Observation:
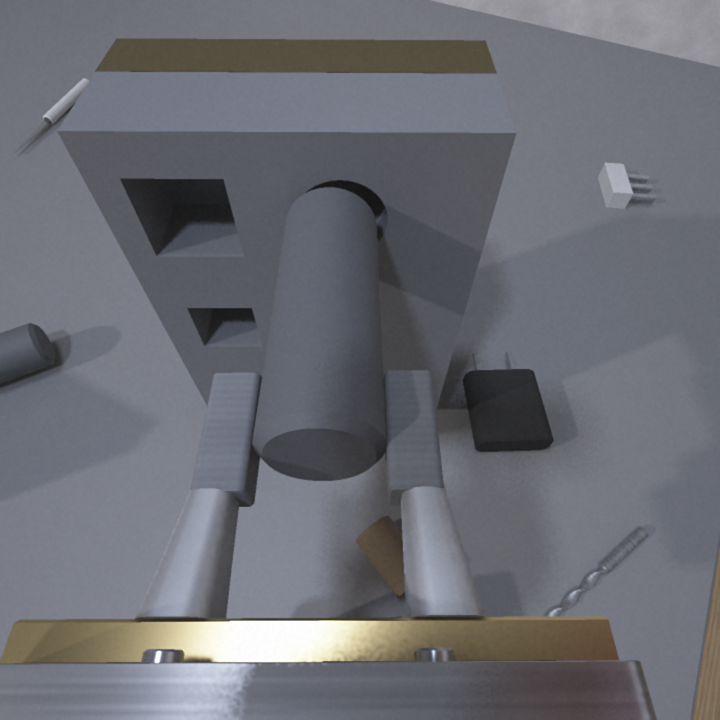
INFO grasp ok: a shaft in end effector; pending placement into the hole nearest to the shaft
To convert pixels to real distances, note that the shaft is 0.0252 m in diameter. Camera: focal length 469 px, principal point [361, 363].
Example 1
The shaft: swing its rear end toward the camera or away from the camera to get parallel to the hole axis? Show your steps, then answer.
If it were straight, the shaft would be seen about 39° from end-on
It's seen about 35° from end-on
Its rear end leans 39 - 35 = 4° toward the camera, so its tip points away from the camera
Final answer: Away
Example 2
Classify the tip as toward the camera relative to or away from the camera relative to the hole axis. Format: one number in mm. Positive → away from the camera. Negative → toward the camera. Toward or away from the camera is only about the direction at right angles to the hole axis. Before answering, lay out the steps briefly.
Tip at [331, 224], hole at [341, 221]
Gap along the axis ≈ 0.9 mm
Pushed straight in, it lands at [331, 222]
Its miss has a component of 1.6 px away from the camera
Scale that way ≈ 2.88 px/mm
Offset = 1.6 / 2.88 = 0.6 mm
Final answer: +0.6
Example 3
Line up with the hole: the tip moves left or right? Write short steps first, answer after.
Tip at [331, 224], hole at [341, 221]
Gap along the axis ≈ 0.9 mm
Pushed straight in, it lands at [331, 222]
Its miss has a component of 9.6 px left
Scale that way ≈ 3.57 px/mm
Offset = 9.6 / 3.57 = 2.7 mm
Final answer: Right
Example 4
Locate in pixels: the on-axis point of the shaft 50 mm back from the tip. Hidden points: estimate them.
[324, 365]
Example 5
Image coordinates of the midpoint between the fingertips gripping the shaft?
[324, 383]
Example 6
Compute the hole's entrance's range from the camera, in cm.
13.8 cm
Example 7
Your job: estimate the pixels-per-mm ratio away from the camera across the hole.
2.9
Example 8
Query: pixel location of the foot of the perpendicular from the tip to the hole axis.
[341, 223]
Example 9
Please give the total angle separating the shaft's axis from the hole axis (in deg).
4°
